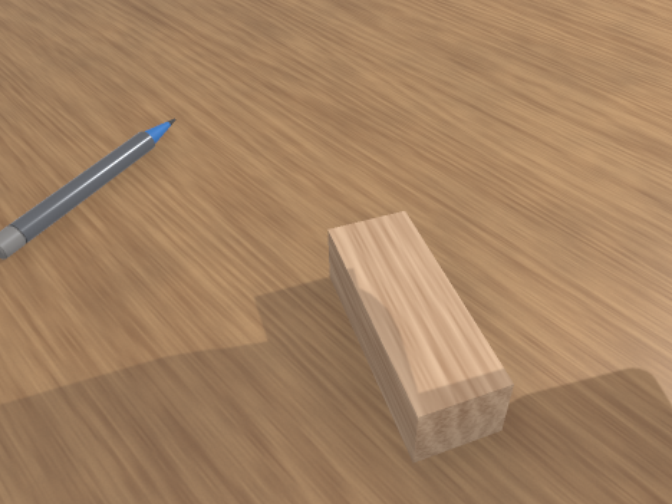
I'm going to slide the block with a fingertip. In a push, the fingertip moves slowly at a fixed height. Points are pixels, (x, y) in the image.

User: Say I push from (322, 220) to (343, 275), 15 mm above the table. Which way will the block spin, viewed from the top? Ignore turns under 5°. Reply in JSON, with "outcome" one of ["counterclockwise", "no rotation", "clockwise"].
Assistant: {"outcome": "counterclockwise"}
